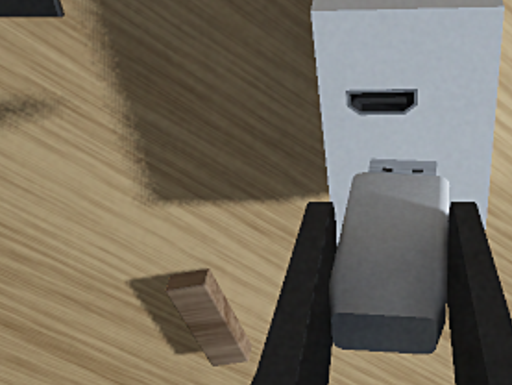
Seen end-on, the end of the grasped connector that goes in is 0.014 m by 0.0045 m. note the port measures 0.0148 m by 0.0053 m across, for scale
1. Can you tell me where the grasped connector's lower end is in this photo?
[403, 168]

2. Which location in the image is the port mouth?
[382, 102]

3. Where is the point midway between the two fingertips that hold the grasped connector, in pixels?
[391, 236]

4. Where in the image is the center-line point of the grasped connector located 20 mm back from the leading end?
[396, 226]

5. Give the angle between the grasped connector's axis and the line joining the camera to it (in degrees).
33.9

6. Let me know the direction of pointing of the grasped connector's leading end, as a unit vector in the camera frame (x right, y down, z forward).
[0.08, -0.58, 0.81]

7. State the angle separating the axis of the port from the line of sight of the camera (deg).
31.9

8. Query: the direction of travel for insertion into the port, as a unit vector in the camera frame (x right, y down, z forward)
[0.00, -0.63, 0.77]

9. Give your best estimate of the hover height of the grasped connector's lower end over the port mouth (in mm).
20.2

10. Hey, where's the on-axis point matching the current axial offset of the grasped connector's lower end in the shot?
[381, 153]

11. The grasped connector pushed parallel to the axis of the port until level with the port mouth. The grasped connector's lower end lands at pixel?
[402, 116]

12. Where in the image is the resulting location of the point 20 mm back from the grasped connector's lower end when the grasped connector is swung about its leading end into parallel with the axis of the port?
[405, 231]

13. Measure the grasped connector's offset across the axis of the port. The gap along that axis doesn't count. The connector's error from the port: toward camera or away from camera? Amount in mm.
Away from camera, 3.8 mm.

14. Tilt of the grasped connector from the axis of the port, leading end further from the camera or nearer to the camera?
Further

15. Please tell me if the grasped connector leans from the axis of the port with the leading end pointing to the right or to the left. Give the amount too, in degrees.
4.8 deg right

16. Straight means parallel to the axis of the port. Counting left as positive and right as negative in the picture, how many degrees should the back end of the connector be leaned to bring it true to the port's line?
-4.8°
